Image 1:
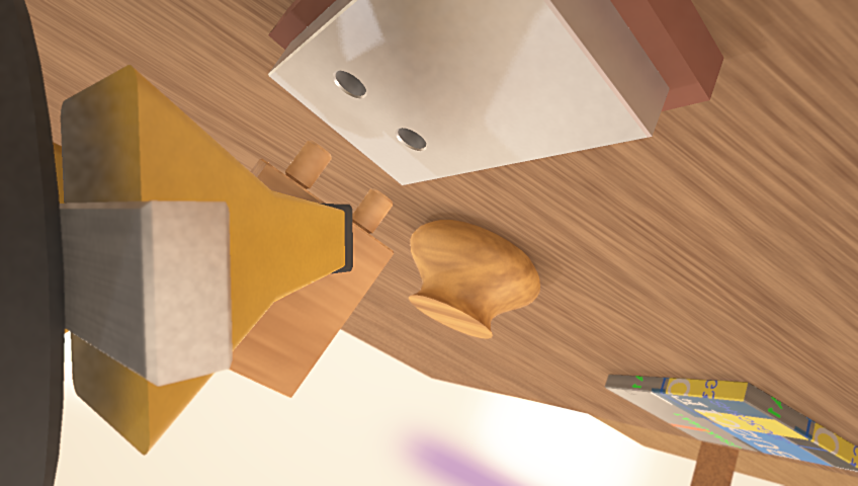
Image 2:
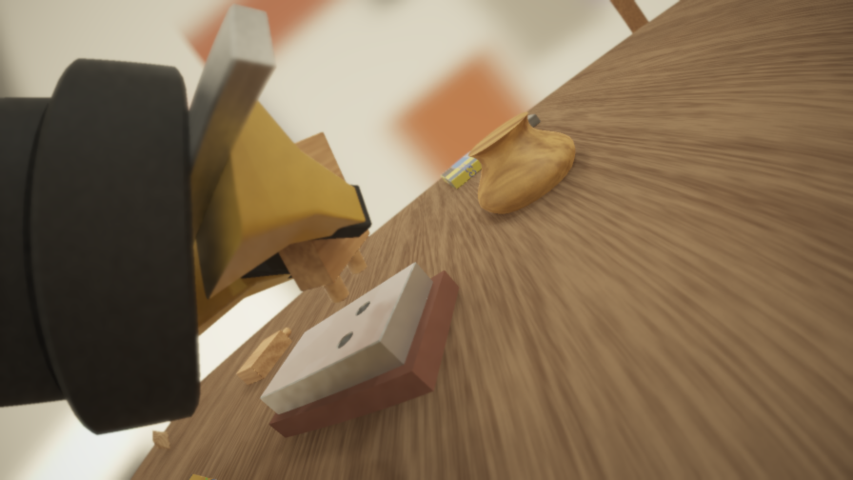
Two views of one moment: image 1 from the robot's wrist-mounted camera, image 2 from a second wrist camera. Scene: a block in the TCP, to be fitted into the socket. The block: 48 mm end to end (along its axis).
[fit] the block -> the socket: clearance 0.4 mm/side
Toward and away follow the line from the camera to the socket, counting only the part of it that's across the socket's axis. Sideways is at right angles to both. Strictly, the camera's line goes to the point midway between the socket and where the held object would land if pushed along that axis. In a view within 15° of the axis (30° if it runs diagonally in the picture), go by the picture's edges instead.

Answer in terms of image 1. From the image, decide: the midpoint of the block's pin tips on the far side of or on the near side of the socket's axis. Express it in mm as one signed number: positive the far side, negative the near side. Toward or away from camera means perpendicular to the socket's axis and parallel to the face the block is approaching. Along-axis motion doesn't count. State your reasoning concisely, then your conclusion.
Image 1: tip at (353, 172), socket at (381, 113)
Image 2: tip at (350, 283), socket at (354, 323)
Let g be the gap along the axis, d the offset away from image 1's camera, and s the offset to the right in image 1
s ≈ 1.2 mm
In image 1 it looks 14.1 mm out along the axis: 0.88 g + 0.48 d = 14.1
In image 2 it looks 8.5 mm across the axis (right is positive): 0.9 d + 0.43 s = 8.5
Solving: g = 11.2 mm, d = 8.9 mm
Answer: 8.9

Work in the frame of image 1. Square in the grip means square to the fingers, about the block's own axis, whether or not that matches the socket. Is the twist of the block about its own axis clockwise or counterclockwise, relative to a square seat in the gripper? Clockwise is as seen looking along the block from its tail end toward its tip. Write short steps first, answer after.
Across its tip, its midline runs from (309, 138) to (392, 202)
Square in the fingers, that would run from (313, 140) to (387, 199)
So it's rolled about 15° counterclockwise
Answer: counterclockwise

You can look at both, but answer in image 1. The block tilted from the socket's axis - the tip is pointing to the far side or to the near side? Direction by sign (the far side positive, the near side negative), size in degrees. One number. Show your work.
If it were straight, the block would be seen about 69° from end-on
It's seen about 86° from end-on
Its tail end leans 86 - 69 = 17° to the far side, so its tip points to the near side
Answer: -17

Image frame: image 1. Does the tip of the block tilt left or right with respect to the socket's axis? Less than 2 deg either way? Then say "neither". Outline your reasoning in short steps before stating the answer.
Tip at (353, 172)
10 mm back along its center line: (326, 209)
If it were straight, that would be at (331, 209)
The difference has a component of 4.1 px left
At about 4.72 px/mm, that's 4.1 / 4.72 = 0.9 mm
Its tail end leans asin(0.9 / 10) = 5° that way, so its tip points right
Answer: right

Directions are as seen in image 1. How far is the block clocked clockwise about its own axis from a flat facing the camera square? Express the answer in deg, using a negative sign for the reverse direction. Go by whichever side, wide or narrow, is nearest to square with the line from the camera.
16
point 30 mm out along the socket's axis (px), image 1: (310, 233)
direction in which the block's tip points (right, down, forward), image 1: [0.58, -0.82, 0.05]
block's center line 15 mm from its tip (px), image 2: (330, 244)
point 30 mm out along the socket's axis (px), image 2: (293, 259)
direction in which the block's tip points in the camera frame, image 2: [0.37, 0.86, 0.35]
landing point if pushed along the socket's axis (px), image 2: (373, 307)
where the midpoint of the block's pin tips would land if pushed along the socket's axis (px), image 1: (376, 132)

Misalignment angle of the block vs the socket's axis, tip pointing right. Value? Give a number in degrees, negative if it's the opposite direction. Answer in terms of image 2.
-14

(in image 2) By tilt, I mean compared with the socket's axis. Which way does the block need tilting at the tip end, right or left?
Right
